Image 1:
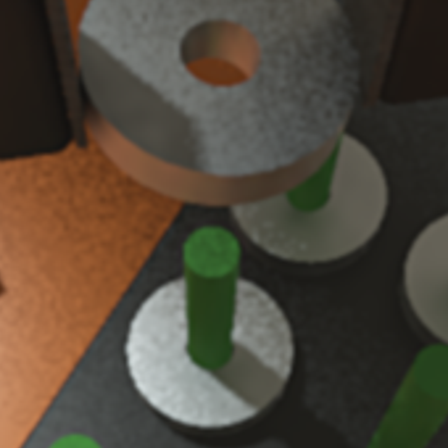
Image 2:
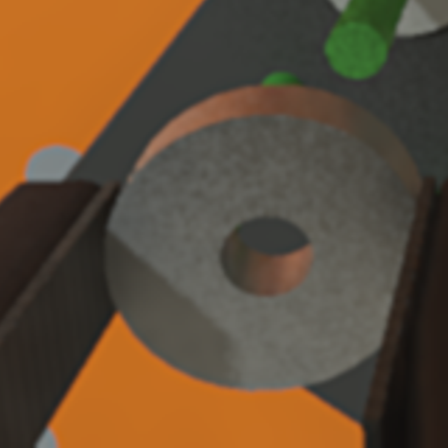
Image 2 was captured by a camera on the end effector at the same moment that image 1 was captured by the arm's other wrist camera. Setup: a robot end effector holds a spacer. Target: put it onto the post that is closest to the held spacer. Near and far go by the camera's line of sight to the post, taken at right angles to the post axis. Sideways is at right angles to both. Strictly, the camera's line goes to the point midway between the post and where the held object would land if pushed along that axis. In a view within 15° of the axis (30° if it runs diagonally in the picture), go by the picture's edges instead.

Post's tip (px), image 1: [211, 251]
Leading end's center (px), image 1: [213, 90]
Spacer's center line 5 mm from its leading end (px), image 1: [220, 54]
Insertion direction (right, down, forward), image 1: [0.02, 0.32, 0.95]
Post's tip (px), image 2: [356, 50]
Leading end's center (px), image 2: [278, 218]
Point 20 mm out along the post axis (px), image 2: [313, 142]
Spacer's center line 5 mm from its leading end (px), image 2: [267, 254]
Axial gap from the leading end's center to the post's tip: 32.2 mm
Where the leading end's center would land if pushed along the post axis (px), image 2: [355, 50]
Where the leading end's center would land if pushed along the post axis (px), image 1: [211, 252]
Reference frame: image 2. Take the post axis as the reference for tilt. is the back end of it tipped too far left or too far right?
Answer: right
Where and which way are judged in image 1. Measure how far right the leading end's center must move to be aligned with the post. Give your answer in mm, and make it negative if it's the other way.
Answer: 0.1
